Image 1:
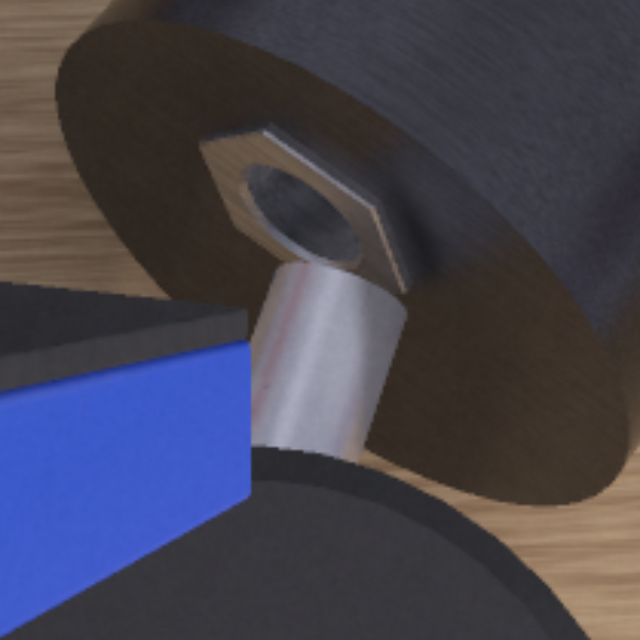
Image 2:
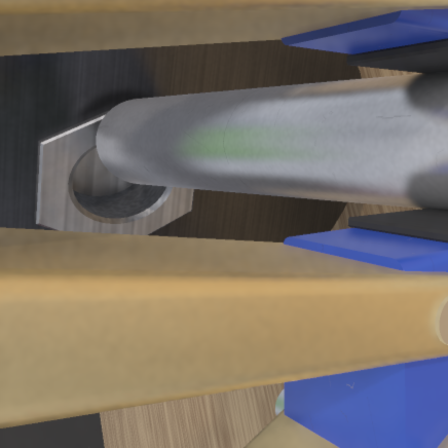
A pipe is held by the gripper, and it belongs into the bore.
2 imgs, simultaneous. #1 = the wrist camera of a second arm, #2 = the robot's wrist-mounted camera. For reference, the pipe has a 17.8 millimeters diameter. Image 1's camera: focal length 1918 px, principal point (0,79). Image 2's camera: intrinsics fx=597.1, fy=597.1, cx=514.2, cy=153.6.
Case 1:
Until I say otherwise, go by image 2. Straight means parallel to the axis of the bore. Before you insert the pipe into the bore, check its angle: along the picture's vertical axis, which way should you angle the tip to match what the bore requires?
Up
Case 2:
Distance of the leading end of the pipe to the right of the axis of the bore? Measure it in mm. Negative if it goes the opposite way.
5
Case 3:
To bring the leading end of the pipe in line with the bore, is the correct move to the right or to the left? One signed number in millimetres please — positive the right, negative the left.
-5
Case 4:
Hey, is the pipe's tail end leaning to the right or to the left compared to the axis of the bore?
right
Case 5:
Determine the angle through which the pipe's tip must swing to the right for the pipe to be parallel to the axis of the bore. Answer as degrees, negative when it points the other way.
11
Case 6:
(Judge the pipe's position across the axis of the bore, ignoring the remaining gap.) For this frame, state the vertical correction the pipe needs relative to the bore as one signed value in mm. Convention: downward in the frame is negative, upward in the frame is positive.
-9 mm
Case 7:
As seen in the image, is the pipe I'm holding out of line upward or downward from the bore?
upward
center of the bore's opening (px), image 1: (298,218)
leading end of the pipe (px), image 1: (340,293)
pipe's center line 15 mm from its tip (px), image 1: (304,398)
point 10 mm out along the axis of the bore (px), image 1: (254,271)
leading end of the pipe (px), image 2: (144,141)
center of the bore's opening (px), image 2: (124,180)
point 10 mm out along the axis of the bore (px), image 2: (140,197)
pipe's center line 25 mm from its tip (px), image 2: (208,141)
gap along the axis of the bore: 5 mm
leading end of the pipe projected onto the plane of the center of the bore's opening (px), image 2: (137,135)
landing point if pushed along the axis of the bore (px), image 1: (360,269)
